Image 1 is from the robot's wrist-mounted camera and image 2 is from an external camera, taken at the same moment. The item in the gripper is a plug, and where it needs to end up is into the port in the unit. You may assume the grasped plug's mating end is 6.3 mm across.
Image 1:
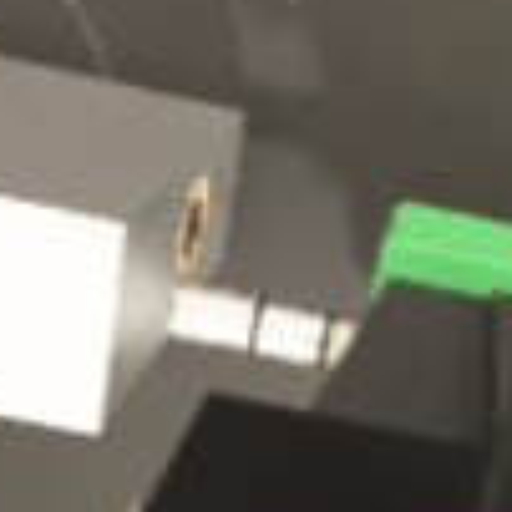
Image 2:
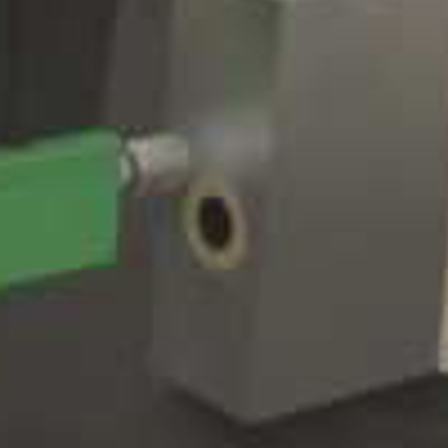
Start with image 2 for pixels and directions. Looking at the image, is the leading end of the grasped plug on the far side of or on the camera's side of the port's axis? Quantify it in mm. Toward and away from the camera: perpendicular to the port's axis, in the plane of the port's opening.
Far side, 4.2 mm

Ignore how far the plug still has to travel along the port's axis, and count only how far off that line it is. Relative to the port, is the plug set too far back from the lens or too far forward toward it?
Too far back from the lens, 4.2 mm.

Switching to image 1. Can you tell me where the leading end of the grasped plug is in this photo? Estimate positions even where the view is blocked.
x=172, y=307

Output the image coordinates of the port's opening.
x=193, y=227

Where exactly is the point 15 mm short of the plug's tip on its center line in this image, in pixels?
x=309, y=336

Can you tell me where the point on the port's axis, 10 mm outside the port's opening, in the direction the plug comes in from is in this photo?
x=282, y=247

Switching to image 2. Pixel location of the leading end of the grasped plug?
x=180, y=158

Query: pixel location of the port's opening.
x=215, y=223

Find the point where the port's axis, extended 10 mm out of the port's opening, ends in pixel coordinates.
x=150, y=237

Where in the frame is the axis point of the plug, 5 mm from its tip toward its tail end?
x=148, y=165

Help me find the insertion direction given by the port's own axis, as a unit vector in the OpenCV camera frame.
[0.77, -0.08, 0.63]

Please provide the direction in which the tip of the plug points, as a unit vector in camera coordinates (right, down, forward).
[0.77, -0.08, 0.63]

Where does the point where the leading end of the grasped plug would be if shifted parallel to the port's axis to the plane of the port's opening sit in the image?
x=181, y=158

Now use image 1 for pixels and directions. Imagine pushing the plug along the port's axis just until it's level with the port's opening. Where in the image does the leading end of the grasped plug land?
x=170, y=306
